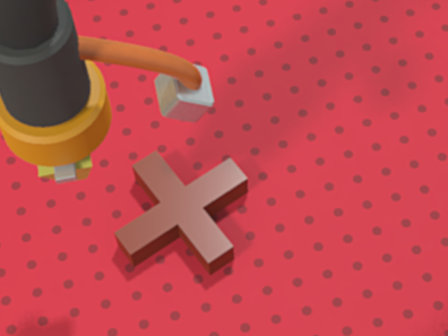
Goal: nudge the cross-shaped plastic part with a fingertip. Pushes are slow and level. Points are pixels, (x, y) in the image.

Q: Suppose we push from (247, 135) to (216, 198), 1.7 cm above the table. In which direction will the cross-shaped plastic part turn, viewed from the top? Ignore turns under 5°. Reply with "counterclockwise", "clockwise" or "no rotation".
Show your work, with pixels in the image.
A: In the image, it goes mostly down.
The center of mass is at (182, 212).
The push's line passes right of the center of mass.
Pushing down, right of the center of mass, turns it clockwise.
Answer: clockwise
